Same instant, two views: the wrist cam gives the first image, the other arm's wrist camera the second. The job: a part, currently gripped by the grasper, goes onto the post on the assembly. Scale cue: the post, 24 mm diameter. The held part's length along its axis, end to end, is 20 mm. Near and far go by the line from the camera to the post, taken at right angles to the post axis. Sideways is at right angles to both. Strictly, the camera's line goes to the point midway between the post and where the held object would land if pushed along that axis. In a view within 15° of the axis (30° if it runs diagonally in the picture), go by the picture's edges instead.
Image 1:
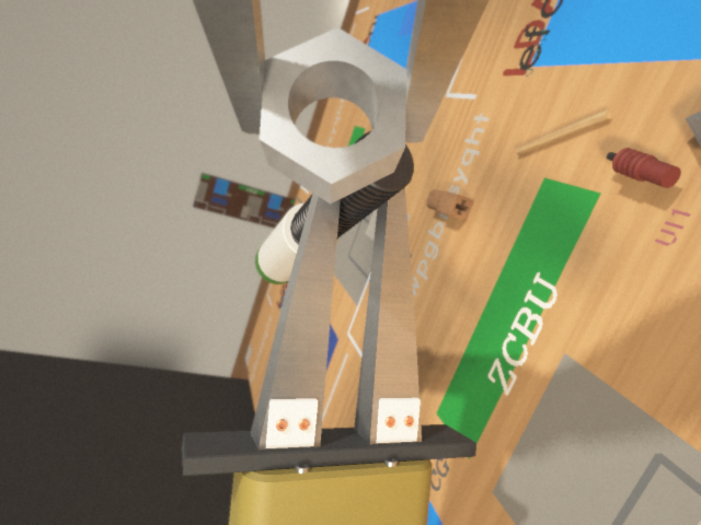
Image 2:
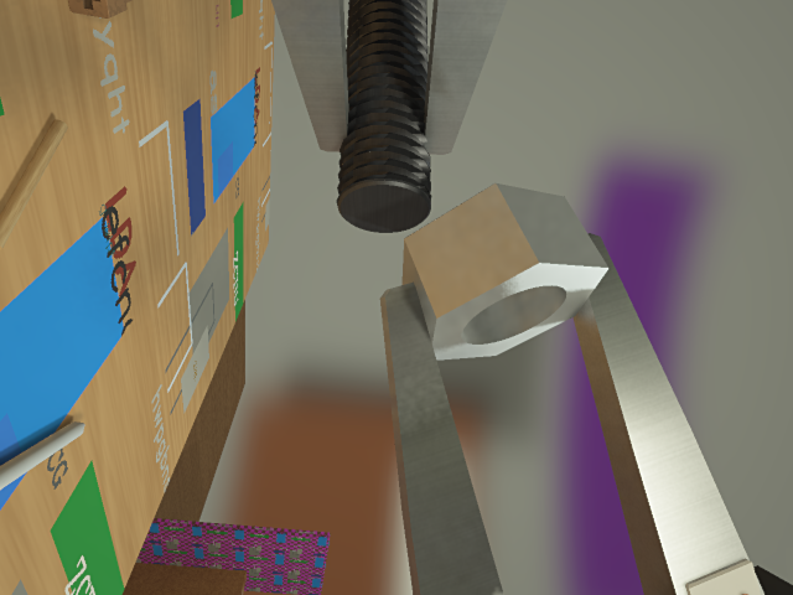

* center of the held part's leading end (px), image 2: (478, 244)
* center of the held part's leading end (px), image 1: (333, 135)
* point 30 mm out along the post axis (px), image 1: (431, 115)
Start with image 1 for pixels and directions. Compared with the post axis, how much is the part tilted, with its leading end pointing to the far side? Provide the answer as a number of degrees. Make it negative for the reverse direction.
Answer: +16
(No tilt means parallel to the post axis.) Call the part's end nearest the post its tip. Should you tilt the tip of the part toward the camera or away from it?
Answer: toward
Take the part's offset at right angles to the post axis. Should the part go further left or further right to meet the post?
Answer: right
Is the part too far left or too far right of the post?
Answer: left
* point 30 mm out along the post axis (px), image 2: (382, 325)
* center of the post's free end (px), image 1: (385, 159)
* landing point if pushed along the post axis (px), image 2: (476, 212)
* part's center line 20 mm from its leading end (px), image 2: (513, 315)
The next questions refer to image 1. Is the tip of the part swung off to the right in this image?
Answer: Yes.
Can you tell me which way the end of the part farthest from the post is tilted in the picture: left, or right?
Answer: Left
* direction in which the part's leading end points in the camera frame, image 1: [-0.05, 0.13, 0.99]
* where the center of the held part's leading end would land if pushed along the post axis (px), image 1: (323, 148)
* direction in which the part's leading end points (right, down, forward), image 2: [-0.31, -0.83, 0.46]
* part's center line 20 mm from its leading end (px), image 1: (334, 104)
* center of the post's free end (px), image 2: (384, 210)
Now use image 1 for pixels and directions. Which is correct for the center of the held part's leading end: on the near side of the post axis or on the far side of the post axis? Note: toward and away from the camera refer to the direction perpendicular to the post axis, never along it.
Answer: near side
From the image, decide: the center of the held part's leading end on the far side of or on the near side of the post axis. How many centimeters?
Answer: near side, 1.37 cm
